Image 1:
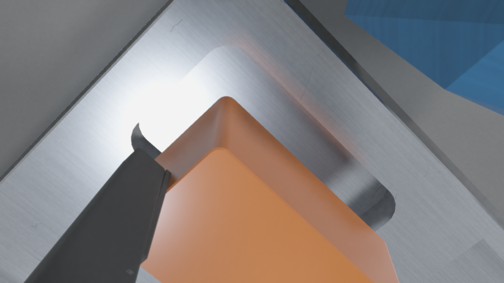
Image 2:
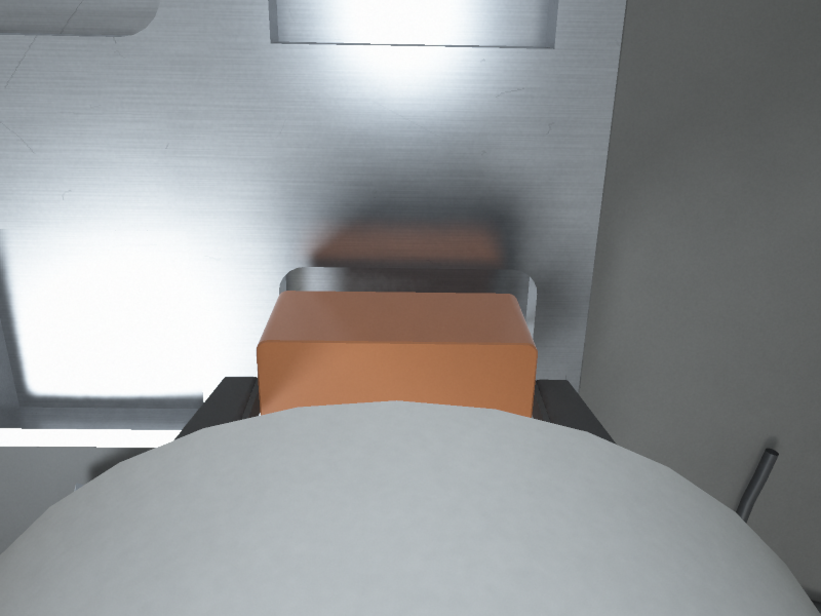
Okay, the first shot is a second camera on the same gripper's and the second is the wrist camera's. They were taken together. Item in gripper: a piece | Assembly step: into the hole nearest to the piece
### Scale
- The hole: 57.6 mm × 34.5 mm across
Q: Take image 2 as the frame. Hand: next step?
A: It's lined up and straight, so guide it straight in.
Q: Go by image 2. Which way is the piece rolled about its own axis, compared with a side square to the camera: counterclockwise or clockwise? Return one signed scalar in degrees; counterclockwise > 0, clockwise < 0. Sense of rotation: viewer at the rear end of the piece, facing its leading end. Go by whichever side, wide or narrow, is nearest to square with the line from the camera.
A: 0
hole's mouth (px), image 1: [266, 175]
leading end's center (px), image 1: [266, 212]
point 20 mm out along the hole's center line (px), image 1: [267, 222]
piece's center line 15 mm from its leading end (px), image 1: [267, 252]
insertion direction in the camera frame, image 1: [0.01, -0.41, 0.91]
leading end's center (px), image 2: [397, 349]
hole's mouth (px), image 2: [407, 339]
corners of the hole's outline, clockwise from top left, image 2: [277, 266], [539, 270], [526, 406], [285, 403]
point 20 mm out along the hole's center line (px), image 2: [408, 381]
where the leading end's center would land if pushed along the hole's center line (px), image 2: [397, 329]
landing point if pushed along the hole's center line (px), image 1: [265, 188]
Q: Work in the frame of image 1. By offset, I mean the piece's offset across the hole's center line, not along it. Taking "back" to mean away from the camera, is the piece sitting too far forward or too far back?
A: too far back
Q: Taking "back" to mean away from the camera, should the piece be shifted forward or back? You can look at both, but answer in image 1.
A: forward
